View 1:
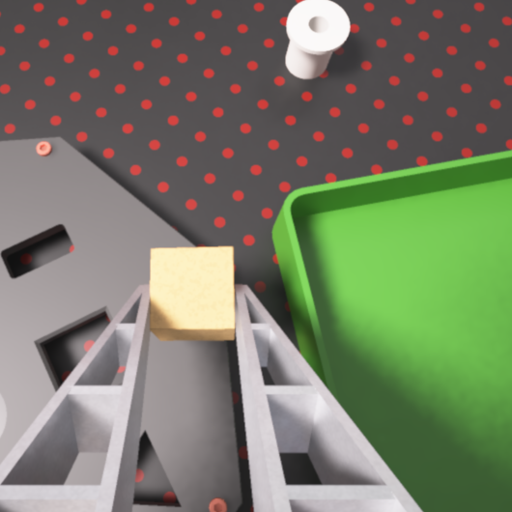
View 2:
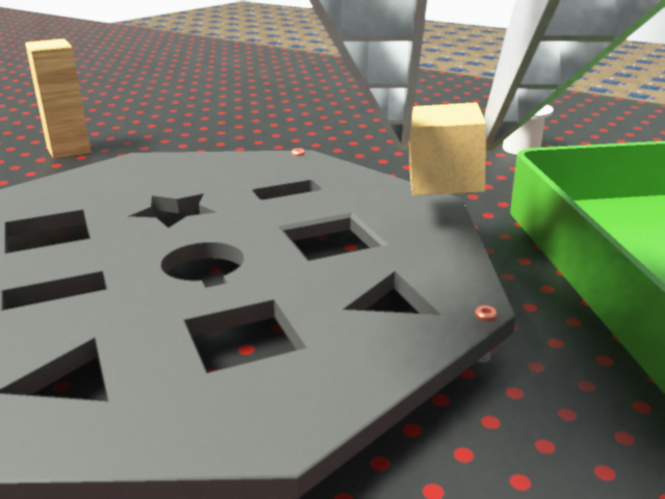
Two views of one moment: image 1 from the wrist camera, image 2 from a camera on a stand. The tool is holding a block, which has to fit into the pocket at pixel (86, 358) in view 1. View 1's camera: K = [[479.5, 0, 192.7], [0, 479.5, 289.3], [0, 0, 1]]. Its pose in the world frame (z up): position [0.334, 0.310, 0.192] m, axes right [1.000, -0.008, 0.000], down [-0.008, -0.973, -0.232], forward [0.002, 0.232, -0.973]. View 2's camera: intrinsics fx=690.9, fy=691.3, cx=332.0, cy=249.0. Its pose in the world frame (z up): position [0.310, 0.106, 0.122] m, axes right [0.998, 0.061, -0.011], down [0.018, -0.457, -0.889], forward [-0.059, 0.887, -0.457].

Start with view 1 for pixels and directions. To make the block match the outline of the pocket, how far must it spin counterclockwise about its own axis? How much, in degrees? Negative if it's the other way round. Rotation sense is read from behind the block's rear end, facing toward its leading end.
+27
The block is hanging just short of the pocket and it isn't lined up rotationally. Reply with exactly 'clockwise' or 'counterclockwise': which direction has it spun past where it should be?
clockwise
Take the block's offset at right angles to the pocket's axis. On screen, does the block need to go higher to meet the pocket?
No
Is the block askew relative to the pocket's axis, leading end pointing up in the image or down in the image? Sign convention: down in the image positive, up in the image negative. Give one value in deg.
+1
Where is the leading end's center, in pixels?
(197, 304)
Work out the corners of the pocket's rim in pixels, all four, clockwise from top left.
(38, 342), (104, 310), (136, 375), (67, 410)
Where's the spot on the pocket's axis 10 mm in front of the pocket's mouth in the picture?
(80, 356)
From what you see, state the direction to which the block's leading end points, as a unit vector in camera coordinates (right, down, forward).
[0.07, 0.24, 0.97]
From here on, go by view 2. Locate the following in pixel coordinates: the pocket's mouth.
(331, 235)
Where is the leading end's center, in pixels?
(445, 181)
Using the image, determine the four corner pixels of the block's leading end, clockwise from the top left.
(409, 171), (476, 167), (484, 192), (412, 195)
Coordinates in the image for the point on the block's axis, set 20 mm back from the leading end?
(445, 127)
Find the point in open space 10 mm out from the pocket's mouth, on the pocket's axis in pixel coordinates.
(331, 209)
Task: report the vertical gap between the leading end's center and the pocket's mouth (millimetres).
14.3 mm
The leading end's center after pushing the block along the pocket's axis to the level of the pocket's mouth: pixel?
(443, 216)
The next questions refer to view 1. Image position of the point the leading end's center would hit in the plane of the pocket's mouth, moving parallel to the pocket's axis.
(196, 312)
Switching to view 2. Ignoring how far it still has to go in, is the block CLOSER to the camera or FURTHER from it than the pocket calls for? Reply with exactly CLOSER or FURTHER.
FURTHER
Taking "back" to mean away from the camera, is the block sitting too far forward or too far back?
too far back
